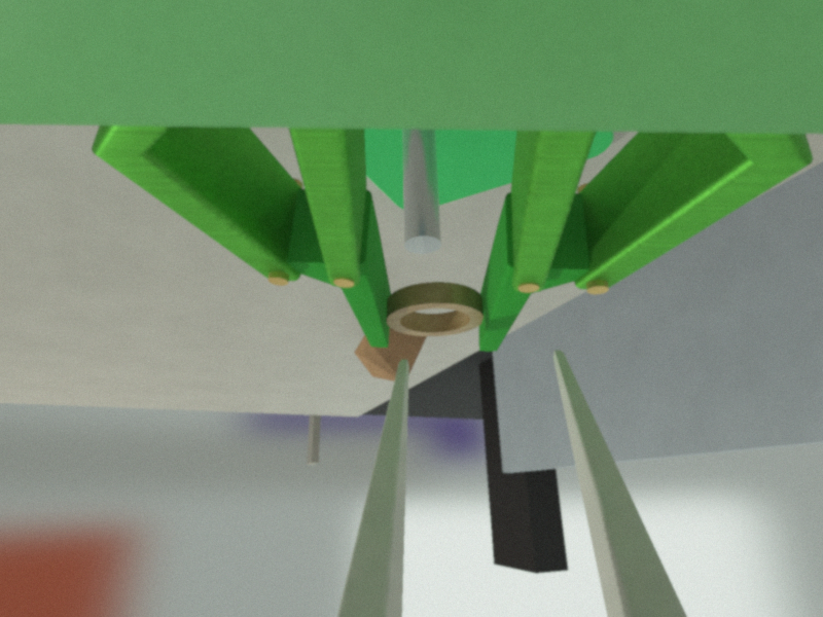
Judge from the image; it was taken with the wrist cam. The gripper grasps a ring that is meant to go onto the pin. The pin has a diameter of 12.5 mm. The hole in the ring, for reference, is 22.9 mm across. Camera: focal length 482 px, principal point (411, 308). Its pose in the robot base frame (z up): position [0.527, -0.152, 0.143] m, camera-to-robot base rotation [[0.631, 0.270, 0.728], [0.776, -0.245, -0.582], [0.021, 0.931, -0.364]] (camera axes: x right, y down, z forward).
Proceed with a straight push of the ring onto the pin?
Yes. It's lined up and straight, so push it straight on.
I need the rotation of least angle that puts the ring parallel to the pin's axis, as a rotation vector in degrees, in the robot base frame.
[0, 0, 0]
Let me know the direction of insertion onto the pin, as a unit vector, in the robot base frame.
[0.00, 0.00, -1.00]
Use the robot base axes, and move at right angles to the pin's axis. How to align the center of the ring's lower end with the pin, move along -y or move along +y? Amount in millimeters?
0.5 mm -y
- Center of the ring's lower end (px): (434, 301)
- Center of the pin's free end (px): (422, 245)
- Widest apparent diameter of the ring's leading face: 95 px
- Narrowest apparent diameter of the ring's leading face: 36 px
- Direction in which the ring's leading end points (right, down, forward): [-0.01, -0.93, 0.37]
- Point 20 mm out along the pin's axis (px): (424, 299)
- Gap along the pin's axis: 19.3 mm
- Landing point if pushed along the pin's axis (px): (432, 249)
